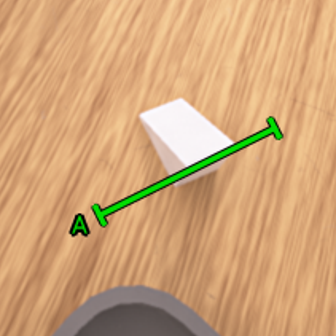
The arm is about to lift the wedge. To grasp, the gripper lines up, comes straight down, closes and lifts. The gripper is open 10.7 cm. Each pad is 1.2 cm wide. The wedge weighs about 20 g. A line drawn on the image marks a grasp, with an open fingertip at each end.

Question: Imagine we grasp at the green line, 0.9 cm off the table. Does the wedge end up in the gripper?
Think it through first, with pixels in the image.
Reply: Open fingertips: (99, 215) and (274, 128)
Way in: clear.
The fingers overlap it by 2.4 cm from their tips.
Width at the pads: 2.7 cm
Once gripped, the pads press on it head-on.
Weight: about 20 g
Center of mass: (187, 144), 1.4 cm horizontally from the middle of where it's gripped
The pads can hold that.
Answer: Yes.
